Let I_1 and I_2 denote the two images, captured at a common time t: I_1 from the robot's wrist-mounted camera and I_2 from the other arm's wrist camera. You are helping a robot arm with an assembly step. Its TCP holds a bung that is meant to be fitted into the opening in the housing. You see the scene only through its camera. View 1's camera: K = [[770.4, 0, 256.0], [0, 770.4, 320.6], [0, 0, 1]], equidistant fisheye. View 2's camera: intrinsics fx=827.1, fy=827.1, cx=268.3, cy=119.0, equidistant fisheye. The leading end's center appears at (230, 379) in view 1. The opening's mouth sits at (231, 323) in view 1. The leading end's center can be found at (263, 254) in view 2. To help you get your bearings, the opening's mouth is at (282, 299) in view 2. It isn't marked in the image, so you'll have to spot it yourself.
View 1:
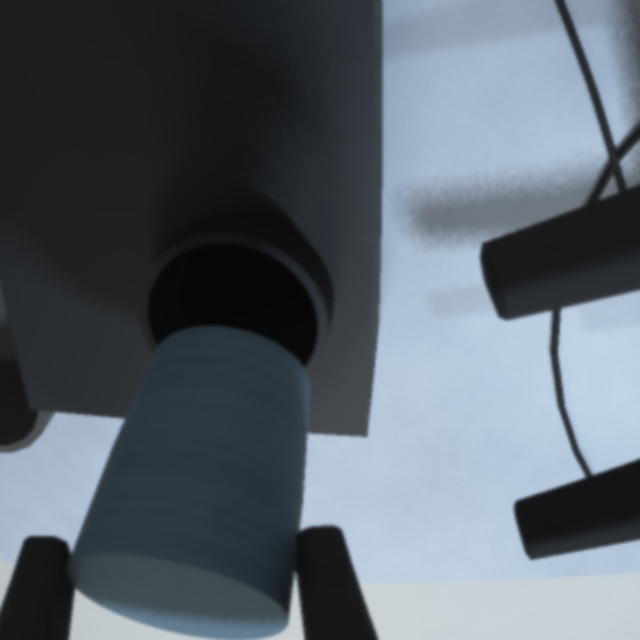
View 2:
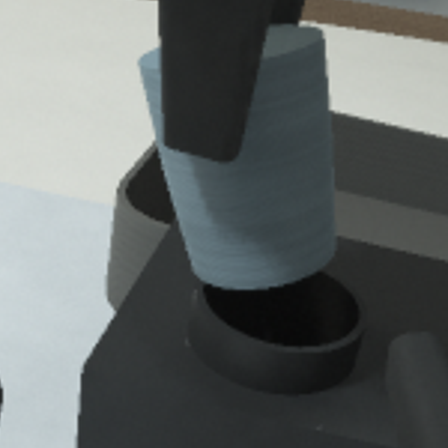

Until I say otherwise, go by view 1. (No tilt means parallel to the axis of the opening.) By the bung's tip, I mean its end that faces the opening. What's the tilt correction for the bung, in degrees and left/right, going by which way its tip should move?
6° right
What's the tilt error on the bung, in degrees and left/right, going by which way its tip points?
6° left
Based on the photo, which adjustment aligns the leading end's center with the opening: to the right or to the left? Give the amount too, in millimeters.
3.6 mm left
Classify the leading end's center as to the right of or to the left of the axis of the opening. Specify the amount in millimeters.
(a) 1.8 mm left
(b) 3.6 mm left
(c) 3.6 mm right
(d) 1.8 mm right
c
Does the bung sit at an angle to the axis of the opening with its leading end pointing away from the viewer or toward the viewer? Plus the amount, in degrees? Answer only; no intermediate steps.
18° toward
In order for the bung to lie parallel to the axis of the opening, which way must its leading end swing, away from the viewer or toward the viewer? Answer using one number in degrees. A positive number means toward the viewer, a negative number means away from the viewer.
-18
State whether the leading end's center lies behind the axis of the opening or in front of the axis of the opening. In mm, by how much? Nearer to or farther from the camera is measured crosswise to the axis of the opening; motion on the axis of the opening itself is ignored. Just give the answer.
4.2 mm behind
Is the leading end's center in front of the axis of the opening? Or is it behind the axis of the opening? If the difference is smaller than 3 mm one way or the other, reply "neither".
Behind
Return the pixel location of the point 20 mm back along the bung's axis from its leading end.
(205, 479)
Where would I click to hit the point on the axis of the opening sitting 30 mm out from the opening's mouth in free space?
(188, 424)
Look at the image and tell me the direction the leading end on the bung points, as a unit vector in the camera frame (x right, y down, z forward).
[0.18, -0.75, 0.63]
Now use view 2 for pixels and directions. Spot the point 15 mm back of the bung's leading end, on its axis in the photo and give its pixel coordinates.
(252, 182)
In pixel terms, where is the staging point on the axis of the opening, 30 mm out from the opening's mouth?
(312, 164)
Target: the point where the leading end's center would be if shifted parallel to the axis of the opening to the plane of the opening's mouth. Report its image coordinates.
(254, 297)
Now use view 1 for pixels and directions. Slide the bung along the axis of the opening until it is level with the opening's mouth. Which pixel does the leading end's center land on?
(242, 348)
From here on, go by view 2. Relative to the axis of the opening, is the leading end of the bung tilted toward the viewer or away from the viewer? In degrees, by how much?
2° toward
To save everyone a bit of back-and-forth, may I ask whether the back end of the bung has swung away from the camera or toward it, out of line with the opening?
Away
